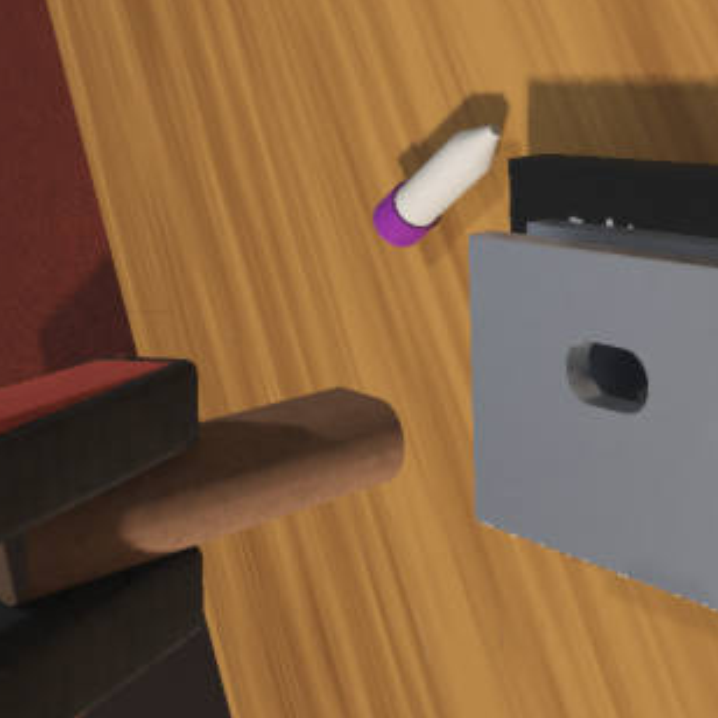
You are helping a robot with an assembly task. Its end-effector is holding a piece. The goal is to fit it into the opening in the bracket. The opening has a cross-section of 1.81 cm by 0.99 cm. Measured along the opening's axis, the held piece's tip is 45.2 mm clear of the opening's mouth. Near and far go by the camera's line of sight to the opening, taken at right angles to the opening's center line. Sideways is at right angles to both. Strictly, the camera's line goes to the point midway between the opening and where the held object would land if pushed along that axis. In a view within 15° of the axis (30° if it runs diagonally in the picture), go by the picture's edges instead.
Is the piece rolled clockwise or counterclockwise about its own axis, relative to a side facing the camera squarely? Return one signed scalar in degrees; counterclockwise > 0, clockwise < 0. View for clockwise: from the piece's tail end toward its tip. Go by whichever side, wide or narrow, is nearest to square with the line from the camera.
-19
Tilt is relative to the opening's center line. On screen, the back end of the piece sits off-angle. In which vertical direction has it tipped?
Up
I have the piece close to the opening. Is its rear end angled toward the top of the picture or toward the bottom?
Top
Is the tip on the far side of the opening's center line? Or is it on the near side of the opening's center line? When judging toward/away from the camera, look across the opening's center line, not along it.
near side
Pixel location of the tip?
(361, 432)
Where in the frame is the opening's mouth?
(606, 376)
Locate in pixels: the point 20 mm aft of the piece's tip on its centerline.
(201, 479)
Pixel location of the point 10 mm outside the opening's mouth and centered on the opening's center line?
(557, 393)
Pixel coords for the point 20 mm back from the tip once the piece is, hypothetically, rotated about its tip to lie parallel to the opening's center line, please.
(202, 484)
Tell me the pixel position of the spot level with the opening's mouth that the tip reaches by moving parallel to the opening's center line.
(621, 348)
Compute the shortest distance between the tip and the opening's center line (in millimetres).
6
